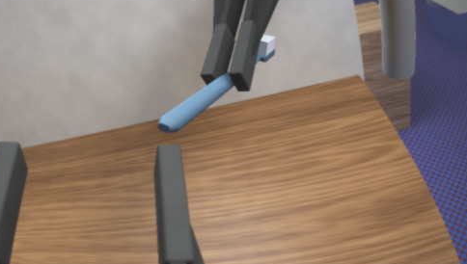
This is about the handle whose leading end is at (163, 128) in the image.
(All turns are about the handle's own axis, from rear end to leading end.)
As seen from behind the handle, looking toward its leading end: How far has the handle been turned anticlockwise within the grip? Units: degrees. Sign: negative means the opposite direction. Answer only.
+17
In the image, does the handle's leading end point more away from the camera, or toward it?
Toward
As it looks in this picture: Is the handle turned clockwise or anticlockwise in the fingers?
Clockwise
